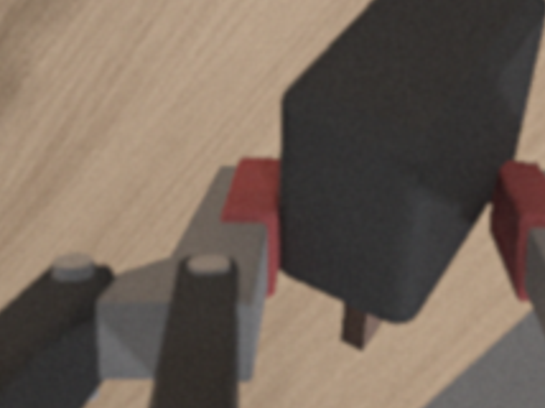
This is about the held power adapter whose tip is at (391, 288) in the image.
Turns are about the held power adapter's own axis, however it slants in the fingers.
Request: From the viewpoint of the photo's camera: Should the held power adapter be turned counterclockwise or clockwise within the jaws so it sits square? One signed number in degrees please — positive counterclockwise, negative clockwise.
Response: 28

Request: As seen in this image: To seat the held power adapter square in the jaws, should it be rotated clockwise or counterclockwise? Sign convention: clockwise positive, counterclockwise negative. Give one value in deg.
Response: -28
